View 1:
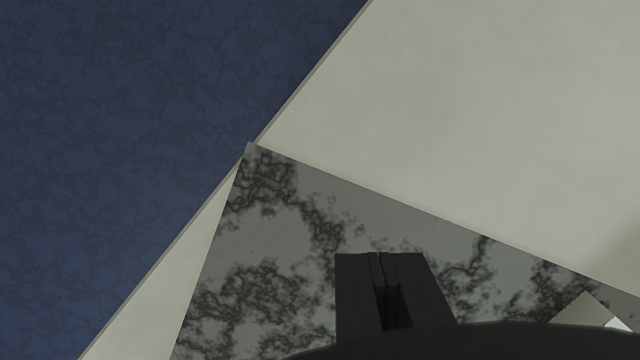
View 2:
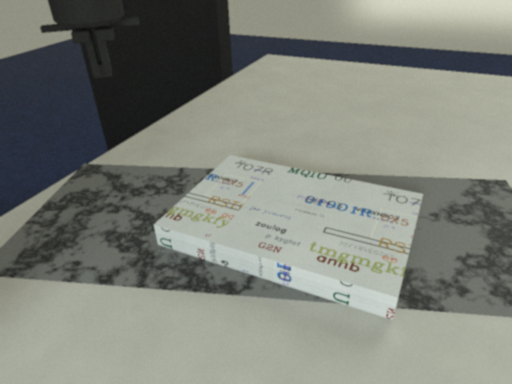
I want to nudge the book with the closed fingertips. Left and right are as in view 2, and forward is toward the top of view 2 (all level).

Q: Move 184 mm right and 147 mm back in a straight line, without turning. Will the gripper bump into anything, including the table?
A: No
